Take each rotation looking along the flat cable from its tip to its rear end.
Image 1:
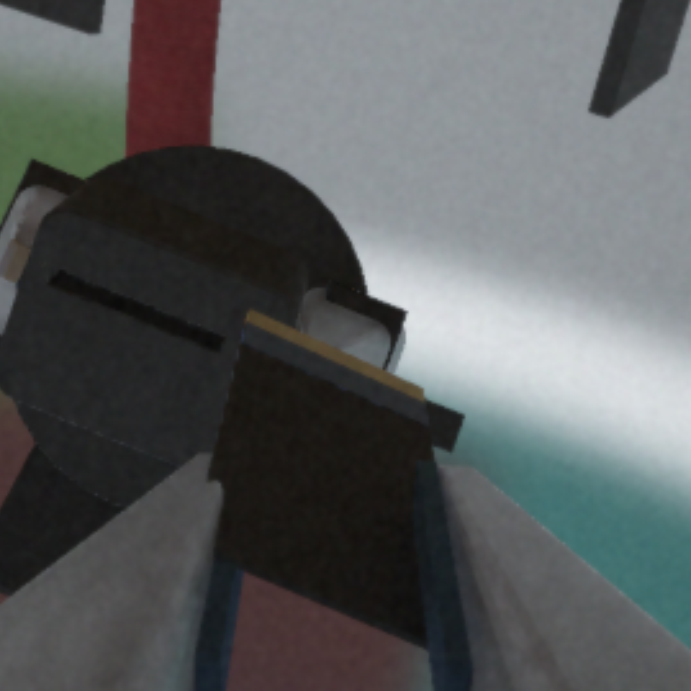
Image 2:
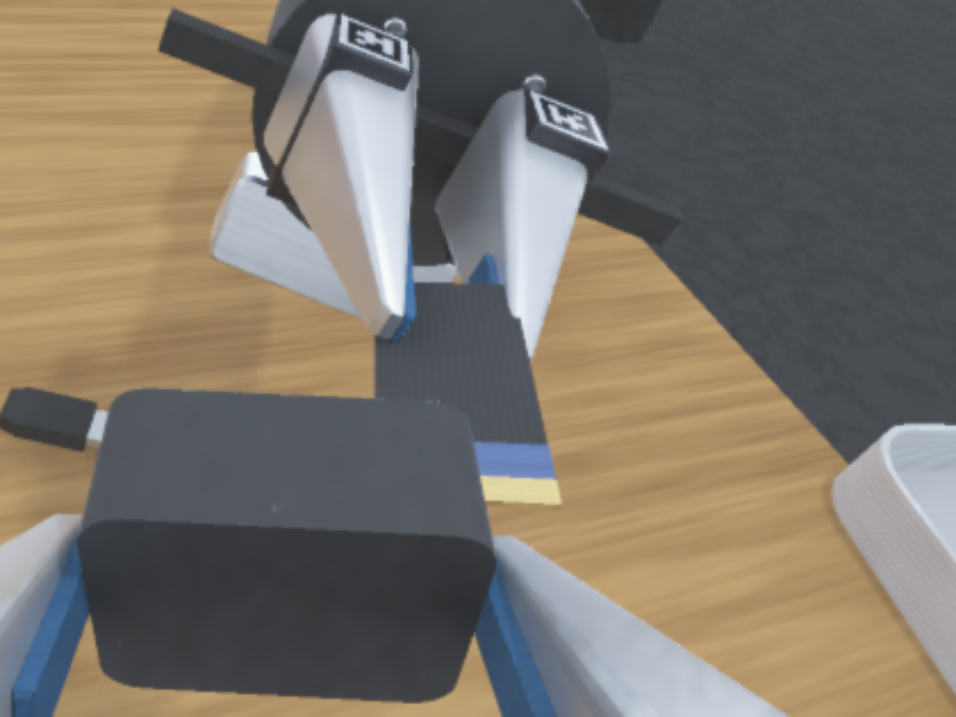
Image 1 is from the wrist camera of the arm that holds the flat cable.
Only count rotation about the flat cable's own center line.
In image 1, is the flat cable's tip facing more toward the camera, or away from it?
Away

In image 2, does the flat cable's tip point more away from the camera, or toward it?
Toward

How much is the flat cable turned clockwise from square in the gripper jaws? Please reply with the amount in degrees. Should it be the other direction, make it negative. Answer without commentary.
-23
